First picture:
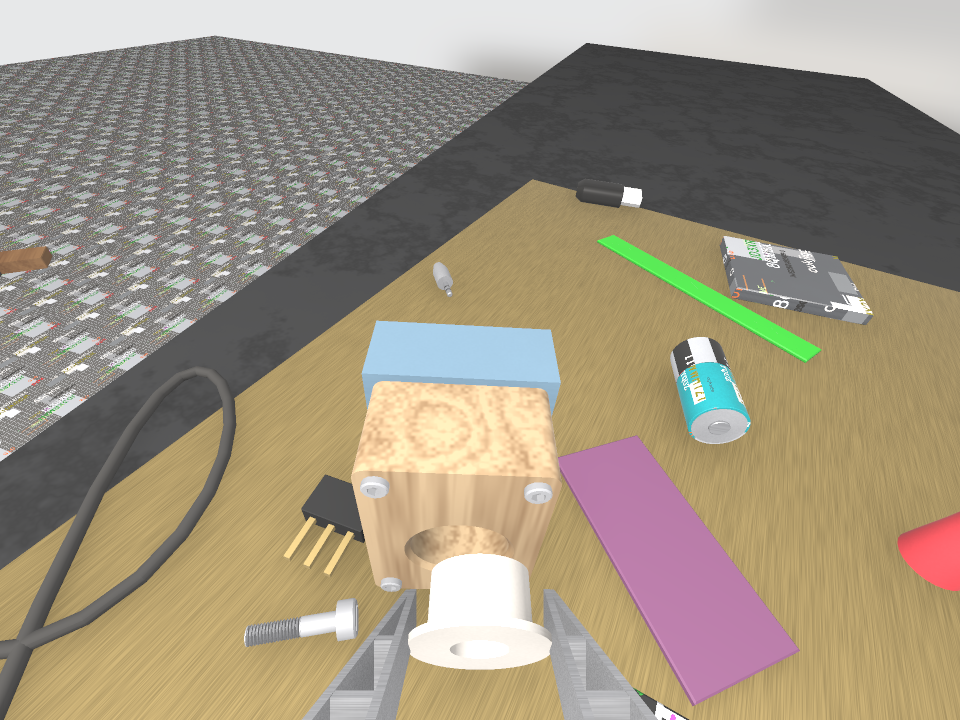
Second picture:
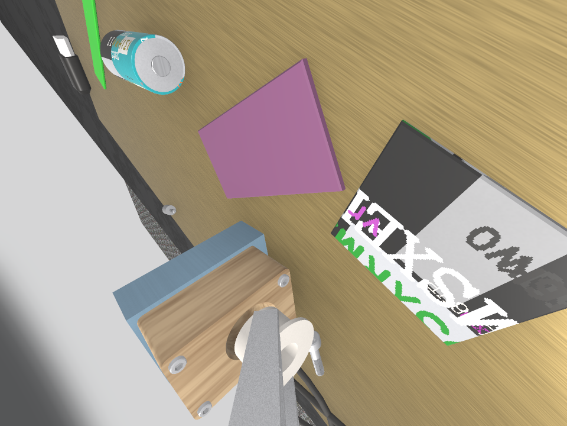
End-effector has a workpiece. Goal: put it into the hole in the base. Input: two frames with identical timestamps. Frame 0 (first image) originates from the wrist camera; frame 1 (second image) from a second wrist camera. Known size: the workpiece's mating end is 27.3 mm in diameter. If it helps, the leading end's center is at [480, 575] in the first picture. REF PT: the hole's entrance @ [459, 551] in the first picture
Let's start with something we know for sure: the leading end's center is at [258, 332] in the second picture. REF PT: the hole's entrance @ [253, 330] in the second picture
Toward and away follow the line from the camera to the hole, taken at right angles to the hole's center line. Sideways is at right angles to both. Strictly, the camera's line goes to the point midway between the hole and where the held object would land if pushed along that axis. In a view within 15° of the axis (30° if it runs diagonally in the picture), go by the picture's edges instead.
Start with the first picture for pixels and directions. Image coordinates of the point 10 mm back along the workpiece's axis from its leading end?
[480, 614]
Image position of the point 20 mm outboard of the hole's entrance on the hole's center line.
[456, 628]
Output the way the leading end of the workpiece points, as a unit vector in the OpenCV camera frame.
[0.00, -0.67, 0.74]
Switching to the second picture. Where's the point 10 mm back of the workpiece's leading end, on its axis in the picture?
[272, 346]
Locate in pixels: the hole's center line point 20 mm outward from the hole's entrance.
[280, 358]
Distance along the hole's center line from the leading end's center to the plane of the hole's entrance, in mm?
6.6 mm
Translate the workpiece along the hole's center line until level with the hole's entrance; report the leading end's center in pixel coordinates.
[250, 324]
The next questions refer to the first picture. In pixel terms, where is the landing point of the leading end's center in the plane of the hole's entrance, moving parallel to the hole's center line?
[480, 551]
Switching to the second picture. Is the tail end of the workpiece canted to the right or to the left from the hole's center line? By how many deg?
0 degrees
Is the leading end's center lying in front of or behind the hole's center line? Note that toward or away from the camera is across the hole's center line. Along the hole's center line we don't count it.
In front
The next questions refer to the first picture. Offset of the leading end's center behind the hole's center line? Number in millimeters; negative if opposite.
-0.2
